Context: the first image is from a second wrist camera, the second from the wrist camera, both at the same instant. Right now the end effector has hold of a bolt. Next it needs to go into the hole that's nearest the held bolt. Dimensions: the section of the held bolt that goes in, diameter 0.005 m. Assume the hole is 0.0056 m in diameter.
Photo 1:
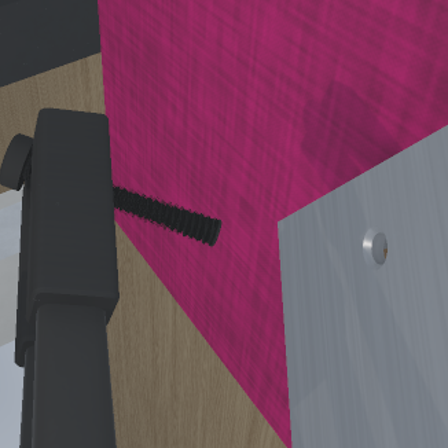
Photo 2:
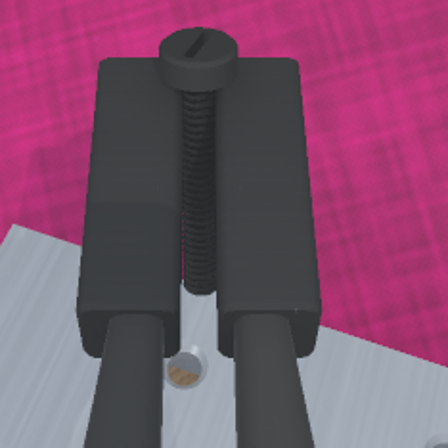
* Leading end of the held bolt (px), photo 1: (217, 233)
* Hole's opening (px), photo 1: (374, 247)
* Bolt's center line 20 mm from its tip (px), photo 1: (103, 192)
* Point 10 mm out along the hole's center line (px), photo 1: (321, 242)
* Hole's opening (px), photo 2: (184, 365)
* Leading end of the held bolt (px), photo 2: (201, 284)
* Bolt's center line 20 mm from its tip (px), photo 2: (199, 165)
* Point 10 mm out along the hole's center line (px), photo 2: (183, 337)
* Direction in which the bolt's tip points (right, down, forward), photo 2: [0.01, 0.88, 0.47]
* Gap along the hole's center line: 30.1 mm
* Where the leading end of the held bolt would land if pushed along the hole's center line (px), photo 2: (200, 378)
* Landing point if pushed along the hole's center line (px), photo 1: (385, 250)
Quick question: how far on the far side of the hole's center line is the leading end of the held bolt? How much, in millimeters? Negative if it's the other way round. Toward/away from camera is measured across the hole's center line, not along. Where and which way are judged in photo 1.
-3.4
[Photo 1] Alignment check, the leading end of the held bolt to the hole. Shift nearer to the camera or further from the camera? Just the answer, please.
Further
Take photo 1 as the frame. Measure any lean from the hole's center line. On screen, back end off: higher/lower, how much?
Higher, 14°
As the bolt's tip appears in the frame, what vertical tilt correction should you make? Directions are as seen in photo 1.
Tip tilted up
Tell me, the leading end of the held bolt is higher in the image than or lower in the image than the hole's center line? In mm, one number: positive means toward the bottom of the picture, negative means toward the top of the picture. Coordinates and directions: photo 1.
0.2
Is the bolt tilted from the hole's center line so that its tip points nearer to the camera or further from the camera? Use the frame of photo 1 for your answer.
Nearer
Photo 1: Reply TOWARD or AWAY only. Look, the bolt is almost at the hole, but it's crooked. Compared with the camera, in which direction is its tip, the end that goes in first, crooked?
TOWARD
